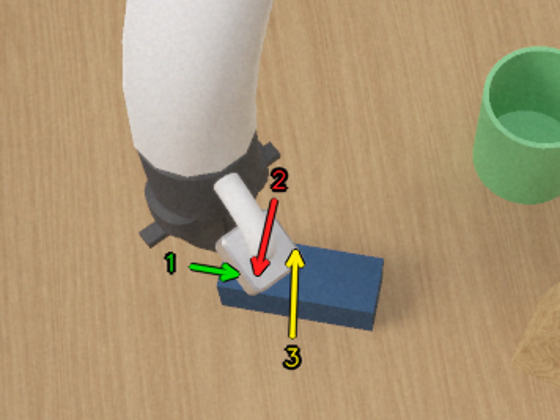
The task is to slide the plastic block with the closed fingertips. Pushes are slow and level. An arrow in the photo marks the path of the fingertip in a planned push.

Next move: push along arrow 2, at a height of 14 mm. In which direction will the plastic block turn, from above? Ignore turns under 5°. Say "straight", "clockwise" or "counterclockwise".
counterclockwise
